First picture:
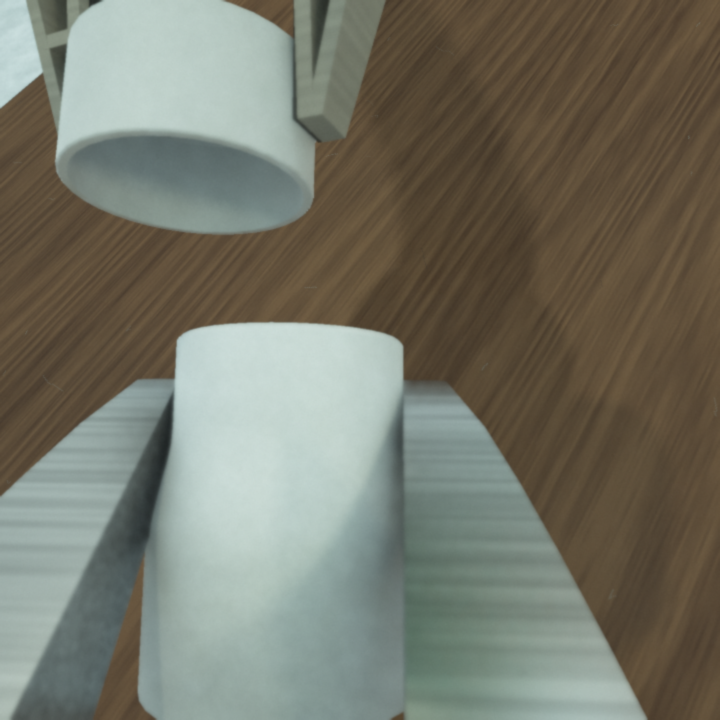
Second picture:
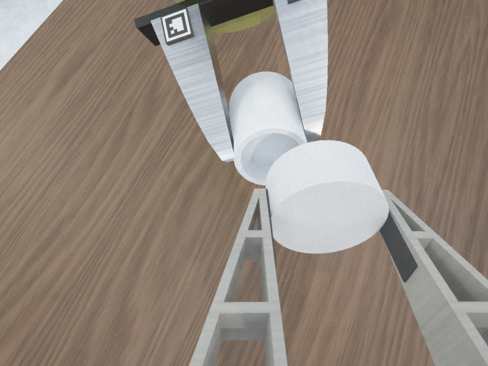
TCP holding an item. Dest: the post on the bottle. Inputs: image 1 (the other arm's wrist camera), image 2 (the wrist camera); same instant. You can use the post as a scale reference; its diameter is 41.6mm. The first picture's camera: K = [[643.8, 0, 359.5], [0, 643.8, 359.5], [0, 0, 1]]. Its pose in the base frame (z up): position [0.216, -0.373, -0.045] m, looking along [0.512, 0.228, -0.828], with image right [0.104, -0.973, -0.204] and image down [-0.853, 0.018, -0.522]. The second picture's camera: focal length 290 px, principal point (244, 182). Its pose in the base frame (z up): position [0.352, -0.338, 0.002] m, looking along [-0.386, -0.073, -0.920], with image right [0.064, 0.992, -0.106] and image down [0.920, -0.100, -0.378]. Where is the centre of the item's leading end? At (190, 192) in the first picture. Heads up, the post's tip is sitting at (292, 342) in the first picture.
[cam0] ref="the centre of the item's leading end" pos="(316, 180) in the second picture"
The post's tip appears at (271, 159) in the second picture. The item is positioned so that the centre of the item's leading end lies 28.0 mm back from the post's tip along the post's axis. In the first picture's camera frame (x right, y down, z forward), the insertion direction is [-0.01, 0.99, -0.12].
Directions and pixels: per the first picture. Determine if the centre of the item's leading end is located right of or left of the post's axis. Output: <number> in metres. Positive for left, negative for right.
0.0198
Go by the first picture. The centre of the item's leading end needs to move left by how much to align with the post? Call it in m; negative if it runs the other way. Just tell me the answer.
-0.0198
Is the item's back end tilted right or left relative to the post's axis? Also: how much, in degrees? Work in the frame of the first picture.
Right, 1 degree
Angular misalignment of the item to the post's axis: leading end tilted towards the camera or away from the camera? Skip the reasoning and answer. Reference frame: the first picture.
Towards
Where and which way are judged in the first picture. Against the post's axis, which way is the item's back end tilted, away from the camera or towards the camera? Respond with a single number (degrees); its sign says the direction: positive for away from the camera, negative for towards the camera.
2
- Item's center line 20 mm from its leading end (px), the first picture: (196, 94)
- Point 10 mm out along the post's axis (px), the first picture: (293, 289)
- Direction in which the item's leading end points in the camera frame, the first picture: [-0.02, 0.99, -0.16]
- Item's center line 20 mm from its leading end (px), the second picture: (325, 215)
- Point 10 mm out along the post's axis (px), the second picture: (273, 171)
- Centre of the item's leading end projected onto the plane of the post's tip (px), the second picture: (305, 144)
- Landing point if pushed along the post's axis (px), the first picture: (183, 338)
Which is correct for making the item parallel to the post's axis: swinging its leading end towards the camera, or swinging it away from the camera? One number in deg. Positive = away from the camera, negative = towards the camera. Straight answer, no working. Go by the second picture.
2
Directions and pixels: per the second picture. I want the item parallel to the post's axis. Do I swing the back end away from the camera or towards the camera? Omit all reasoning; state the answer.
Towards
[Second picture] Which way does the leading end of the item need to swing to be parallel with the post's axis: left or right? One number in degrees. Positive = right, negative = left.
-1
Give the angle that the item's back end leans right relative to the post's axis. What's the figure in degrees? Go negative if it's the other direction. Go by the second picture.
-1
